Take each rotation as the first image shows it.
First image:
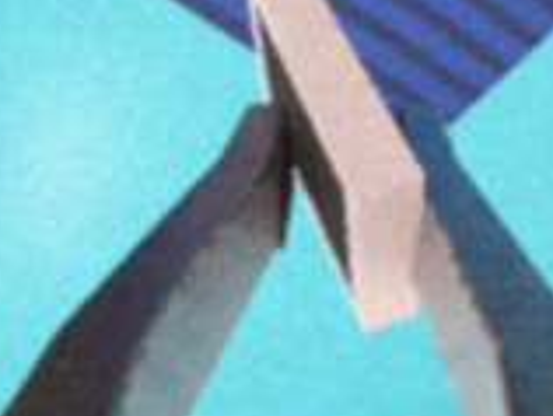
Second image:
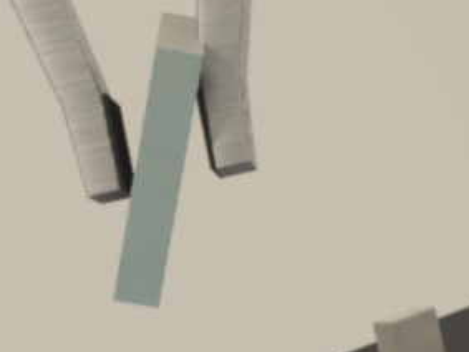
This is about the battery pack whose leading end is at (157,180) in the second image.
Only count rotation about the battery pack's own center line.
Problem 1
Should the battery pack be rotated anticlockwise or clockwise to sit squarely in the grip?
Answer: Clockwise
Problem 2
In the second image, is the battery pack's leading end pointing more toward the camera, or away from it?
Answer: Toward
